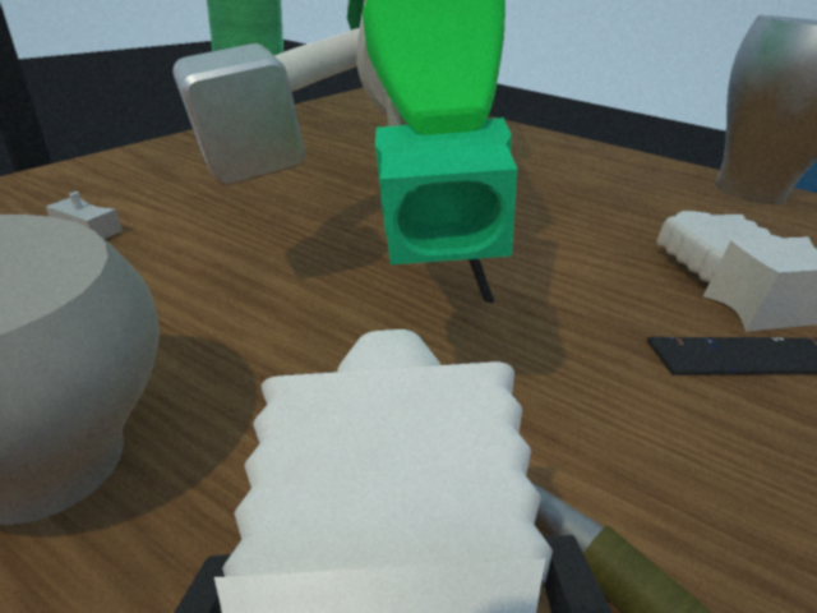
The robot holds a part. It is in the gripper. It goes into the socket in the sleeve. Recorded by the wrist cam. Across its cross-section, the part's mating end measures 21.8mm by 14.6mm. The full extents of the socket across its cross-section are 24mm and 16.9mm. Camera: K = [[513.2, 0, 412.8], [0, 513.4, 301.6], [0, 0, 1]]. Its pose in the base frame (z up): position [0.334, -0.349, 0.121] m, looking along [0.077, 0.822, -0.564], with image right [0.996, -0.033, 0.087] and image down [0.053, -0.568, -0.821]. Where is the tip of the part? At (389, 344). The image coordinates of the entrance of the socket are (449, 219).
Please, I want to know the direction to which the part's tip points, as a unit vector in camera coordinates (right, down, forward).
[-0.03, -0.71, 0.70]
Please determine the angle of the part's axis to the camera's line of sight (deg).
50
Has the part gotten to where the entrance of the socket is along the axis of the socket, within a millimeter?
No
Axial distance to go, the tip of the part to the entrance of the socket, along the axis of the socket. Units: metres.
0.0208 m
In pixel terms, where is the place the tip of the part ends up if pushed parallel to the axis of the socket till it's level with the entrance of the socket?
(390, 287)
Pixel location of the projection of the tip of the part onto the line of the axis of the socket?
(458, 271)
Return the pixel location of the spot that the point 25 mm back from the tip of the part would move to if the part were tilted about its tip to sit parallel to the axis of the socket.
(388, 439)
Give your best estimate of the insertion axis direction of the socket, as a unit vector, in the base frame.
[0.00, 1.00, 0.06]
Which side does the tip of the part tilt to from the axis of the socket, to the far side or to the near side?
Near side
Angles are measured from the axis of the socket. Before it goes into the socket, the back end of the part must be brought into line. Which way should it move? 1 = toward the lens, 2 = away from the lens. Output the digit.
1
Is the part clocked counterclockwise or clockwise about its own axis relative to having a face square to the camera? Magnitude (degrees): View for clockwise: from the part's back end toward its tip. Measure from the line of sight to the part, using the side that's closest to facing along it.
5° counterclockwise
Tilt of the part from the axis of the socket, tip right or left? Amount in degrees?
0°
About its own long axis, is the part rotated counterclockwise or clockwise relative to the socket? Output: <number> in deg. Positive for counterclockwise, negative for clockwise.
0
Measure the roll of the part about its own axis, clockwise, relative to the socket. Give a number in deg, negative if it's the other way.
0
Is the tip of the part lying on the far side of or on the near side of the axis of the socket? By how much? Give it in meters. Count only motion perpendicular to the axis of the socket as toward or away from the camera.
0.0182 m to the far side
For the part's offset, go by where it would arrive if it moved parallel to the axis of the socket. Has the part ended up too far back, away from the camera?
Yes
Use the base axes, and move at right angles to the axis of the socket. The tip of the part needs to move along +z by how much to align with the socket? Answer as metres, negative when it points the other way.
0.0202
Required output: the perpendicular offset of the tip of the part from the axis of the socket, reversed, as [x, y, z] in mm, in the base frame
[12.4, -1.3, 20.2]
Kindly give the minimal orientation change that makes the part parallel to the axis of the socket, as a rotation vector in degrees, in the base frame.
[-7, 0, -1]
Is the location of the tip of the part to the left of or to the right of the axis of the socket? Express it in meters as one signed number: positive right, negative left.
-0.0153
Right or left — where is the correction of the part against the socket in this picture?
Right
